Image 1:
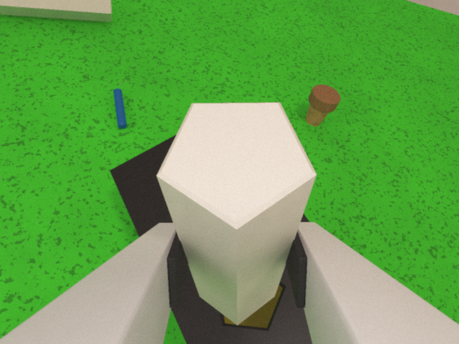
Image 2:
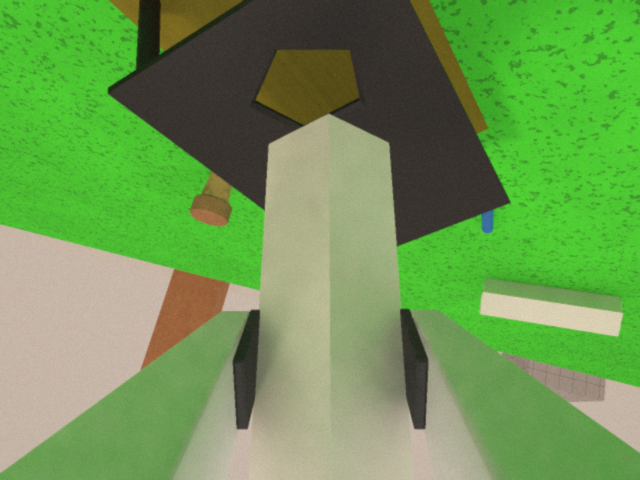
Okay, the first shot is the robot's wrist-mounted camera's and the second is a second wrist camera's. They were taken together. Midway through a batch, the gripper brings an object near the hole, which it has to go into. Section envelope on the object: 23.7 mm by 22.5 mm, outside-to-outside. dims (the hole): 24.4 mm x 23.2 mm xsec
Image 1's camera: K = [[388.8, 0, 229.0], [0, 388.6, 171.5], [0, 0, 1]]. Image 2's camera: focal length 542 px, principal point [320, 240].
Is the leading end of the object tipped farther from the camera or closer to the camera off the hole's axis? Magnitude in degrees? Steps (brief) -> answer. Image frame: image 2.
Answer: If it were straight, the object would be seen about 51° from end-on
It's seen about 52° from end-on
Its back end leans 52 - 51 = 1° farther from the camera, so its leading end points closer to the camera
Answer: 1° closer

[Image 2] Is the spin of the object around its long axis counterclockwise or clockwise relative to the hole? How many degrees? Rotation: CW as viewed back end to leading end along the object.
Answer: 29° clockwise

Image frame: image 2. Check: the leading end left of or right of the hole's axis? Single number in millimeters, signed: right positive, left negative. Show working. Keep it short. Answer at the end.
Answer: Leading end at [328, 152], hole at [310, 91]
Gap along the axis ≈ 18.3 mm
Pushed straight in, it lands at [317, 88]
Its miss has a component of 7.1 px right
Scale that way ≈ 4.53 px/mm
Offset = 7.1 / 4.53 = 1.6 mm
Answer: 1.6

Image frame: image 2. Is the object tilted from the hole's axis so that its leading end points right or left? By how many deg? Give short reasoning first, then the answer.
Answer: Leading end at [328, 152]
50 mm back along its center line: [330, 403]
If it were straight, that would be at [374, 398]
The difference has a component of 44.2 px left
At about 6.32 px/mm, that's 44.2 / 6.32 = 7.0 mm
Its back end leans asin(7.0 / 50) = 8° that way, so its leading end points right
Answer: 8° right
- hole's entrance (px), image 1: [248, 294]
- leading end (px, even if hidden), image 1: [237, 284]
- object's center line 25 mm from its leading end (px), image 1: [236, 260]
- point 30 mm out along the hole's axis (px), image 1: [236, 274]
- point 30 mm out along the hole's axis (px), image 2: [329, 201]
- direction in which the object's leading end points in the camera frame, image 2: [0.00, -0.88, 0.48]
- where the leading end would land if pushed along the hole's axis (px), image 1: [244, 296]
